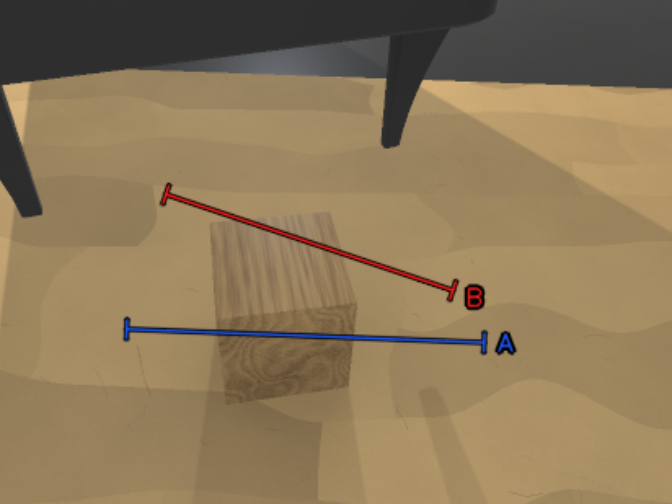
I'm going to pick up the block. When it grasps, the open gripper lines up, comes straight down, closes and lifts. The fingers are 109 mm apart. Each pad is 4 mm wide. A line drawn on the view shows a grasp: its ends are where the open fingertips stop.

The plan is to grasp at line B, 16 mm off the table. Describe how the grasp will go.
The fingers miss it, and close on air.
